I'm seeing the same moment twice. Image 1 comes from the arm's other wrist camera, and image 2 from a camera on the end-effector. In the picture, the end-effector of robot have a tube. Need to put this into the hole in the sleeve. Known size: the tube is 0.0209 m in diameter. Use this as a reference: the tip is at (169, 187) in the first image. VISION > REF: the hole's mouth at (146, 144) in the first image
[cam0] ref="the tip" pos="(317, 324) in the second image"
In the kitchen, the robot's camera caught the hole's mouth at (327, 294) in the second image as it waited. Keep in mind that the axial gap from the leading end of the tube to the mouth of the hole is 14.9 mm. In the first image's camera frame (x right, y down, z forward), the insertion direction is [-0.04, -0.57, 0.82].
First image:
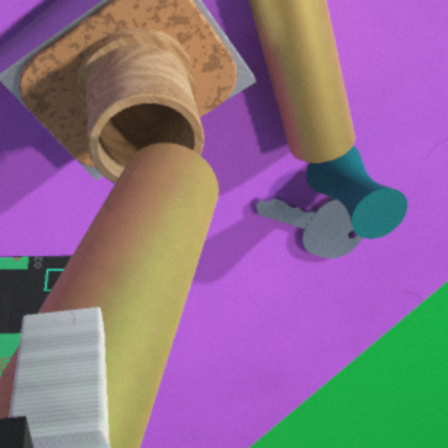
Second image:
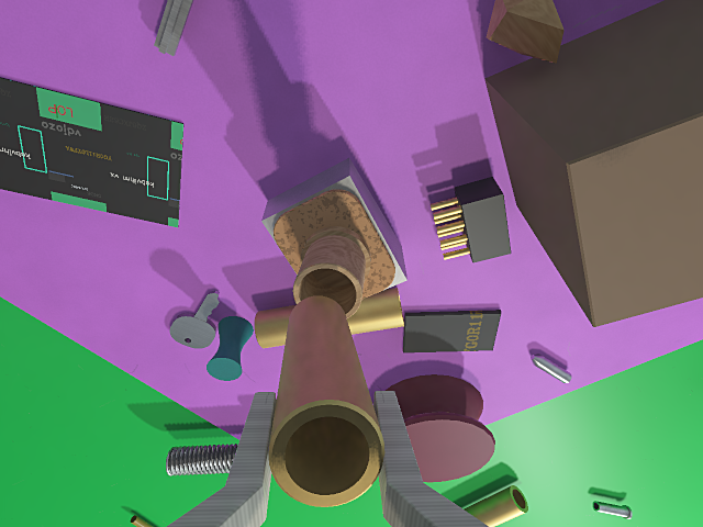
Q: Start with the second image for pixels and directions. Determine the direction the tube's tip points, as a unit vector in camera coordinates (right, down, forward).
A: [-0.08, -0.14, 0.99]
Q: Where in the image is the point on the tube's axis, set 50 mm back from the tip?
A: (322, 385)
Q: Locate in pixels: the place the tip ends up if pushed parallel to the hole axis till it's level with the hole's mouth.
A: (323, 301)
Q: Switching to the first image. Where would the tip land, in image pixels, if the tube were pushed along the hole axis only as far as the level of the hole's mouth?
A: (162, 148)
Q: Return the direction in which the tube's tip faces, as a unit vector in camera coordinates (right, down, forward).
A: [0.29, -0.43, 0.85]
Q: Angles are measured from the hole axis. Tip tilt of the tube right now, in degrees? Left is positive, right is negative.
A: -18°
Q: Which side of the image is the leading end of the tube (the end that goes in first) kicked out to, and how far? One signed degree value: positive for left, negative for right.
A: -18°
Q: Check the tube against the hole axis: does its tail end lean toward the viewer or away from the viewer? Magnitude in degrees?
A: toward, 12 degrees
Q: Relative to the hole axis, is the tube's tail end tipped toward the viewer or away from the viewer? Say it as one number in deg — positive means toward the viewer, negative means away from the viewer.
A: 12
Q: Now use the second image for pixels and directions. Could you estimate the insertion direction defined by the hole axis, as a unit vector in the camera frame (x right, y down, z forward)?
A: [0.10, -0.45, 0.89]
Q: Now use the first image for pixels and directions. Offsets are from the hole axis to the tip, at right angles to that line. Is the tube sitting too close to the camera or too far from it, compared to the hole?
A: Too far
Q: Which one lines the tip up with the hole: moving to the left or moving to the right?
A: left
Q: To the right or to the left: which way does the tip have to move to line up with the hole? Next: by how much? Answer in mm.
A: left, 3.4 mm
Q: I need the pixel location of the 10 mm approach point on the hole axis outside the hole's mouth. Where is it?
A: (150, 170)
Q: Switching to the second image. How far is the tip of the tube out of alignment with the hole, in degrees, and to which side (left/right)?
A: 6 degrees, left
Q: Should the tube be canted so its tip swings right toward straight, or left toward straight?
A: Right
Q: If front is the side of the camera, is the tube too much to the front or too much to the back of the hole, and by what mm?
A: Too much to the back, 3.7 mm.
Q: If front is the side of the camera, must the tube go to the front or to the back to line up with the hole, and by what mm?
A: To the front, 3.7 mm.
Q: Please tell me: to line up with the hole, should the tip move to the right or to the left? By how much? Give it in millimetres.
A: right, 0.6 mm
